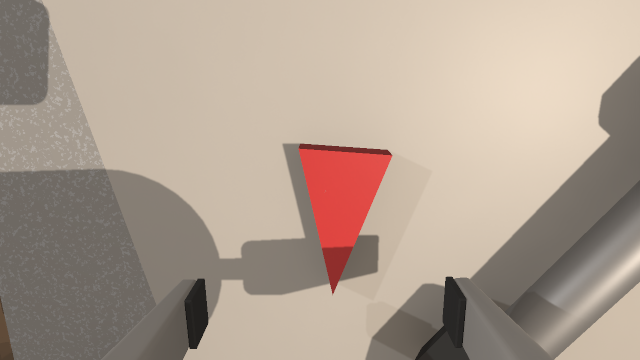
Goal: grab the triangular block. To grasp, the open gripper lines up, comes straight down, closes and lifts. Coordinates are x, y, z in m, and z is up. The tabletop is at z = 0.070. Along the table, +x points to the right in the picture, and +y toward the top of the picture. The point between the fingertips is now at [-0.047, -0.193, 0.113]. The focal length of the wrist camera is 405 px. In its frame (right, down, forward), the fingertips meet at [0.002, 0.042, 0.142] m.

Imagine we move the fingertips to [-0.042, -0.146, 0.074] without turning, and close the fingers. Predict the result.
It's held firmly, and lifts cleanly.
